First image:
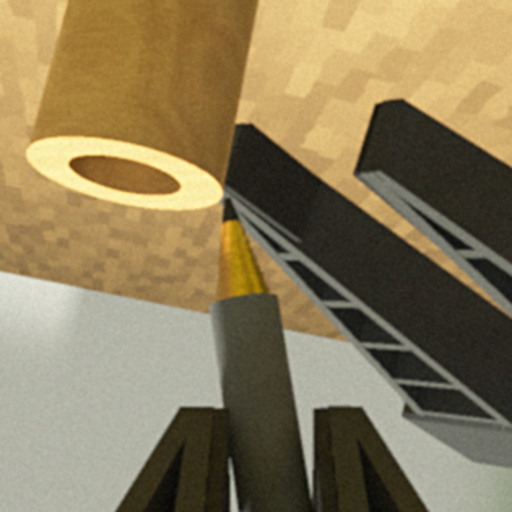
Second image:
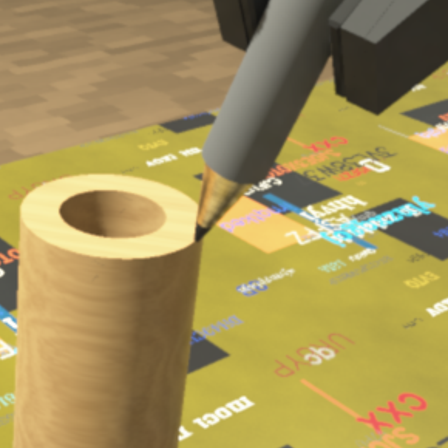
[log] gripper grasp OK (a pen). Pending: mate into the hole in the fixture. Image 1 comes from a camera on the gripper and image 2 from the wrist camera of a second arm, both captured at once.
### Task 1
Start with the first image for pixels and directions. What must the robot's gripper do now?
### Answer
Tilt the pen's back end 19 degrees to the left, pivoting on its leading end. Shift the pen 14.9 mm to the left and 3.0 mm further from the camera. Then guide it straight in.
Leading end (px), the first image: (227, 198)
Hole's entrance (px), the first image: (124, 176)
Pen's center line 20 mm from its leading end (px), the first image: (249, 338)
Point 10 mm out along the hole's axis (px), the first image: (109, 242)
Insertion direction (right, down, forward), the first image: [0.17, -0.92, 0.35]
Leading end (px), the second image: (196, 239)
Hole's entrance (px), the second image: (112, 213)
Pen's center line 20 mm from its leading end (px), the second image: (249, 132)
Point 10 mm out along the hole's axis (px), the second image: (117, 153)
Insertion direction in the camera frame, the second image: [-0.03, 0.90, 0.44]
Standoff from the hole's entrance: 1.1 mm
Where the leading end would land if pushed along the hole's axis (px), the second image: (195, 246)
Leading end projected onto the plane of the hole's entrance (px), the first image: (228, 191)
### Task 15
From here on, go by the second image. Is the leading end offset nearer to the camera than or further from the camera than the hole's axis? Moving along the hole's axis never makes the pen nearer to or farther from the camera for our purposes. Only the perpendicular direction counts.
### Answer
Nearer
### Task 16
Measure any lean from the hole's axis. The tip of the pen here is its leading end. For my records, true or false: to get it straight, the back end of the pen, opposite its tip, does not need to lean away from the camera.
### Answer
False
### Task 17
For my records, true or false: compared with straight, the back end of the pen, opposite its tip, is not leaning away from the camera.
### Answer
True
